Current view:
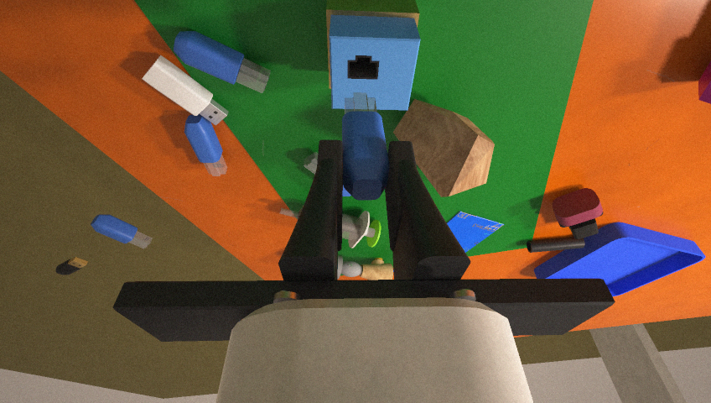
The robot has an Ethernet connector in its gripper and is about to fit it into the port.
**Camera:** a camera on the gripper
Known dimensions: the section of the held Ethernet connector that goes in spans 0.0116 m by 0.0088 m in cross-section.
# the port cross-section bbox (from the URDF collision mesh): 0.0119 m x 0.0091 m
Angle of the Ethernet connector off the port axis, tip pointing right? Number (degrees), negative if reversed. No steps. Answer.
-2

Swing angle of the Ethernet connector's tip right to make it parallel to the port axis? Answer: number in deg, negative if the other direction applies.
2

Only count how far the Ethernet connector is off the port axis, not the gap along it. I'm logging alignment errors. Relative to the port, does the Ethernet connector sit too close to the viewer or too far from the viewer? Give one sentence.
It sits too close to the viewer.

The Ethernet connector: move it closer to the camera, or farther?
Farther

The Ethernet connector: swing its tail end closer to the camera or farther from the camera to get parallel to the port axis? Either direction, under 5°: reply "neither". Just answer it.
neither

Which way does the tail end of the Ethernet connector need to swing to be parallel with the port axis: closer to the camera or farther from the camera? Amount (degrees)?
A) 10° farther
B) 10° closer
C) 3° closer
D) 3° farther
D
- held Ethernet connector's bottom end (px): [359, 105]
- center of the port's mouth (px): [363, 69]
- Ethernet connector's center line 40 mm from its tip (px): [365, 176]
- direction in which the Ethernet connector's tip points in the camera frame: [-0.06, -0.74, 0.67]

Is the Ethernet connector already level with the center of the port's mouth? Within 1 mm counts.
no
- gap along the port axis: 28 mm
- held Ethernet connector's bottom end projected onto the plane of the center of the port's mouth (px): [358, 67]
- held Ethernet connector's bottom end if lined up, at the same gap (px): [364, 107]
